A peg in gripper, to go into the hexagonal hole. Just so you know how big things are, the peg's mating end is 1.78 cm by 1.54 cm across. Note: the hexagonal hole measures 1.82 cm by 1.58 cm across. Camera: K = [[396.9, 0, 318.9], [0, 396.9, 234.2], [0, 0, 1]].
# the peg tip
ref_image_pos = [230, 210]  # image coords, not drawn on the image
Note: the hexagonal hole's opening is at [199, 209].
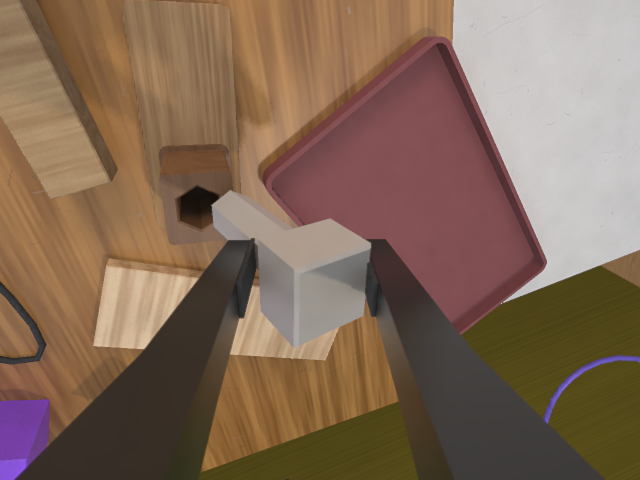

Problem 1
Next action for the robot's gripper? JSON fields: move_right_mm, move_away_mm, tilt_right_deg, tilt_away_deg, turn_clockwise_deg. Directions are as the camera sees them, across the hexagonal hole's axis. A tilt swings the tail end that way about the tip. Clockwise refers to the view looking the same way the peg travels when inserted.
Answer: {"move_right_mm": -11.3, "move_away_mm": -1.5, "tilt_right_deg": -19, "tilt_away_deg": -3, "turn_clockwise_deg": 0}
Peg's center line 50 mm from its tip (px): [300, 268]
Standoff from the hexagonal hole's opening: 2.4 mm
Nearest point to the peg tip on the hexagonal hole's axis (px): [199, 211]
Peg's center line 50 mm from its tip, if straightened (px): [247, 277]
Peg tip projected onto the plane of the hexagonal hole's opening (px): [230, 208]
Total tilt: 19°
